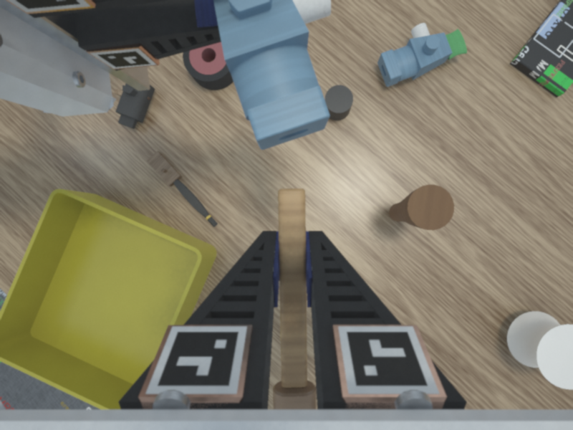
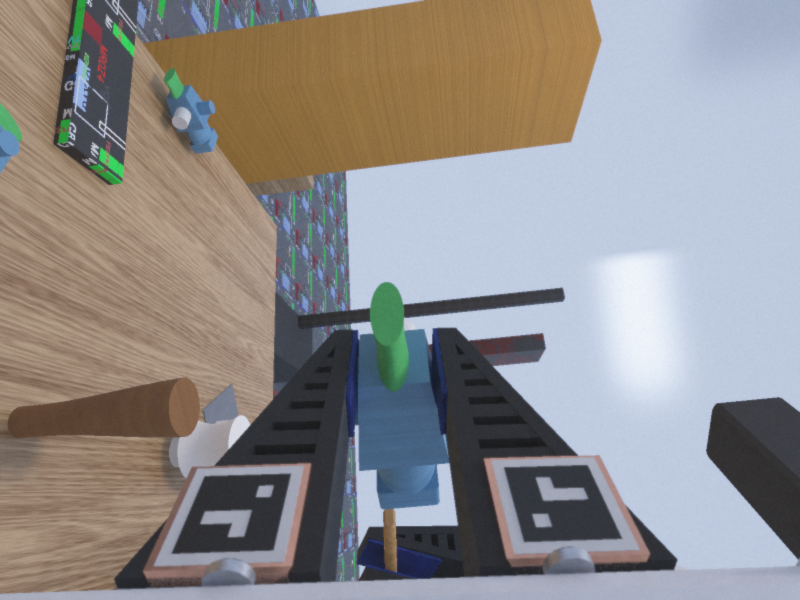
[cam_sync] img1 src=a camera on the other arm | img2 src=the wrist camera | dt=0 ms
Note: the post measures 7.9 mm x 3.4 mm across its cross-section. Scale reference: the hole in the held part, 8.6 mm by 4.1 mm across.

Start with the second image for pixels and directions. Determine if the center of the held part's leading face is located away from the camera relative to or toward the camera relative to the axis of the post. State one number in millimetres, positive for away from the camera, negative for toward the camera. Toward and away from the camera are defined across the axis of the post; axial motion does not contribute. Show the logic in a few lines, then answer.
The second image: leading end at [408, 472], post at [389, 516]
The first image: leading end at [293, 134], post at [291, 188]
Let g be the gap along the axis, d the offset away from the second image's camera, and s the offset to the right in the second image
s ≈ 5.4 mm
In the second image it looks 10.6 mm out along the axis: 0.7 g + 0.72 d - 0.02 s = 10.6
In the first image it looks 14.6 mm out along the axis: 1.0 g - 0.01 s = 14.6
Solving: g = 14.7 mm, d = 0.6 mm
Final answer: 0.6

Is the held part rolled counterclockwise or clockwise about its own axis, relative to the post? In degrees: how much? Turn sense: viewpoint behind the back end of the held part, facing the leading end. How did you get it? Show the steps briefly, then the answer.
Across its leading end, its midline runs from [379, 474] to [436, 469]
Matched to the post, that would run from [379, 475] to [436, 469]
So it's rolled about 1° clockwise
Final answer: 1° clockwise

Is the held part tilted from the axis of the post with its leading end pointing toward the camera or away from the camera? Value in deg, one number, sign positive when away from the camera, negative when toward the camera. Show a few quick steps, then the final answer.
If it were straight, the held part would be seen about 49° from end-on
It's seen about 31° from end-on
Its back end leans 49 - 31 = 18° toward the camera, so its leading end points away from the camera
Final answer: 18

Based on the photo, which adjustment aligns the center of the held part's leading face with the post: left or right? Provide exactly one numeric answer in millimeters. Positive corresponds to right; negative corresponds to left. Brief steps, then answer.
Leading end at [408, 472], post at [389, 516]
Gap along the axis ≈ 14.7 mm
Pushed straight on, it lands at [408, 514]
Its miss has a component of 19.4 px right
Scale that way ≈ 3.62 px/mm
Offset = 19.4 / 3.62 = 5.4 mm
Final answer: -5.4

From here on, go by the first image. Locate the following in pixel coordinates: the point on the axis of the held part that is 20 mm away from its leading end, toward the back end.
[269, 64]

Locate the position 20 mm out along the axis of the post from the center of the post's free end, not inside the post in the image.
[290, 118]

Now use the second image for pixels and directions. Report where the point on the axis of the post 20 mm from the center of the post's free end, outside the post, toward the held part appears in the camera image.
[387, 458]

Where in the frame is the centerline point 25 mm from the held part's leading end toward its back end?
[400, 415]

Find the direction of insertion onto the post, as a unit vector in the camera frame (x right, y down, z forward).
[0.01, 0.92, 0.38]

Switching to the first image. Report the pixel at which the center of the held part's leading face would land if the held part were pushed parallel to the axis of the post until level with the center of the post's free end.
[294, 188]
